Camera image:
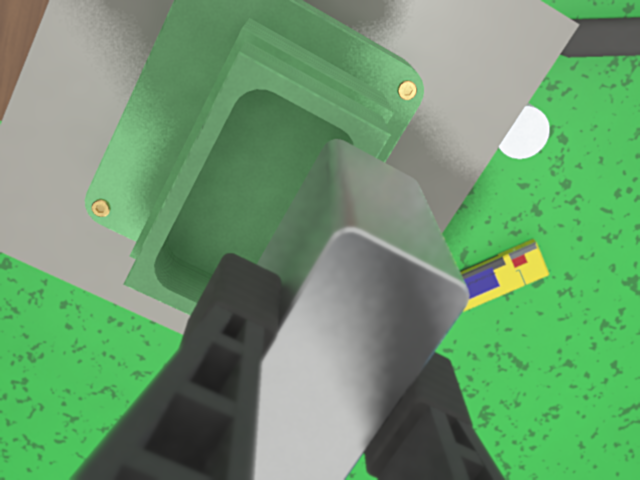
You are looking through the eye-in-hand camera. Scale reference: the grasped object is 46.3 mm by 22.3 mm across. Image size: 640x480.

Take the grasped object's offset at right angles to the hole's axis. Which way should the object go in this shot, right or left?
It should go left.
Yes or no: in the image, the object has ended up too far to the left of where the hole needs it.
No
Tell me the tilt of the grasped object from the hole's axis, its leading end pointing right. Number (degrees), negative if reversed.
+0.3
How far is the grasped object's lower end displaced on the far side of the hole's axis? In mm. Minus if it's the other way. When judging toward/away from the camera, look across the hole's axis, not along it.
+3.3
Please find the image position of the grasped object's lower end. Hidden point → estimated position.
(323, 251)
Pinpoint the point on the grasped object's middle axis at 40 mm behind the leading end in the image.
(328, 348)
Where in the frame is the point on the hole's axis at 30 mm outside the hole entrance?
(241, 268)
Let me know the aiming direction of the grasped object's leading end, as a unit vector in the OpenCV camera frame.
[-0.02, -0.38, 0.93]
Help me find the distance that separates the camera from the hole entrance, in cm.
16.4 cm
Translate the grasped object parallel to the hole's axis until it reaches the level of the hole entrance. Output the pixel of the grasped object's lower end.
(321, 230)
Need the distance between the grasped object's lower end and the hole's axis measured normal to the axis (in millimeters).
16.4 mm
